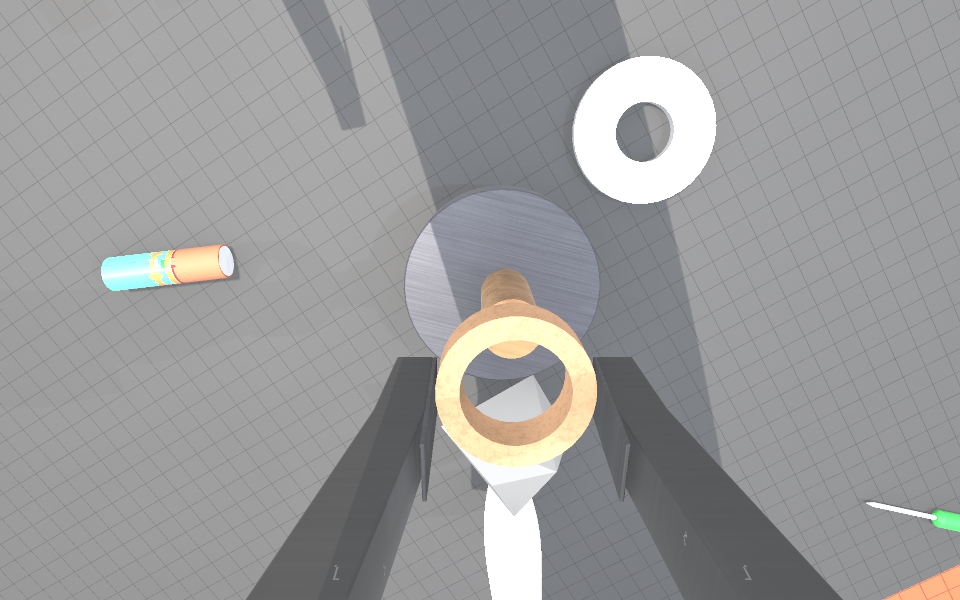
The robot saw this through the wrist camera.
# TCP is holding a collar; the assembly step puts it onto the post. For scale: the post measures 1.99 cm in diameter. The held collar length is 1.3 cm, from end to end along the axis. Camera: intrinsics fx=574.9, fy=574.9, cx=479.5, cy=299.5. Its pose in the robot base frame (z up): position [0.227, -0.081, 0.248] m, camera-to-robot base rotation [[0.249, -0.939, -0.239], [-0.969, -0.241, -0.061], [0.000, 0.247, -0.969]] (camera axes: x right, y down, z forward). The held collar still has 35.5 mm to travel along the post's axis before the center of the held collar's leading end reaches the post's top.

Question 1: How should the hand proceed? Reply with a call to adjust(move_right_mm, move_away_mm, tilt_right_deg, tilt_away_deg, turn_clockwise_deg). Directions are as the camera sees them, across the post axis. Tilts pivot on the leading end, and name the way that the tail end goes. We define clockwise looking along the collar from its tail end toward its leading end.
adjust(1.8, -1.0, 0, 0, 0)
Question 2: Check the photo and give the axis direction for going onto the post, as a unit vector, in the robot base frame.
[0.00, 0.00, -1.00]
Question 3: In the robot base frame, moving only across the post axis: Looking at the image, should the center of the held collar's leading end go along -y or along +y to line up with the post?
-y
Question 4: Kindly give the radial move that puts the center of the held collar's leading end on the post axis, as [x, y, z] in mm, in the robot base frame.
[1.7, -1.2, 0.0]
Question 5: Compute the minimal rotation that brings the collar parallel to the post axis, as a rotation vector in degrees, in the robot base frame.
[0, 0, 0]
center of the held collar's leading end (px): (513, 374)
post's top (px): (511, 329)
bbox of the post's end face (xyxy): [481, 299, 542, 358]
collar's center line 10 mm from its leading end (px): (515, 389)
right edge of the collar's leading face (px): (586, 362)
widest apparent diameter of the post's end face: 62 px
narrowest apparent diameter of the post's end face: 59 px
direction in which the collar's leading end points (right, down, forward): [0.00, -0.25, 0.97]
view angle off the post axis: 17 degrees
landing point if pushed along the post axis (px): (507, 333)
